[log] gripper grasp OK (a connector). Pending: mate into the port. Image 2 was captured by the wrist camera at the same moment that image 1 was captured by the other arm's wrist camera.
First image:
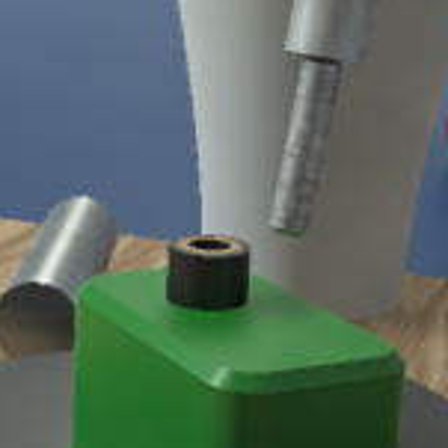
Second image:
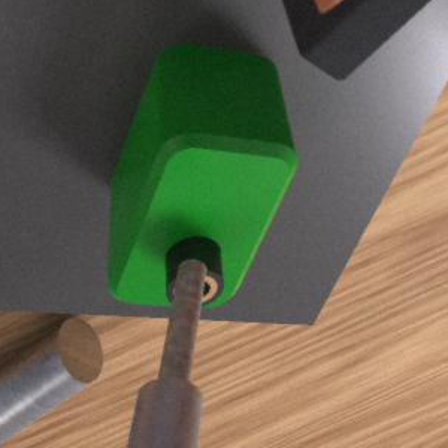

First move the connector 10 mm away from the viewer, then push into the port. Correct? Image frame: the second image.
No. Tilt the connector's tail end 12° to the right, pivoting on its tip. Then make that move, and push it straight in.
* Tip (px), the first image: (287, 234)
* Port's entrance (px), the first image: (209, 245)
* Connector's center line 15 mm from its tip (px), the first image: (317, 87)
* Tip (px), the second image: (193, 265)
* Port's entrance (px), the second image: (195, 289)
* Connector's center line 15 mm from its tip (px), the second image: (175, 372)
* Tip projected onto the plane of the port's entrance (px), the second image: (192, 245)
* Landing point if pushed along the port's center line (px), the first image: (285, 265)
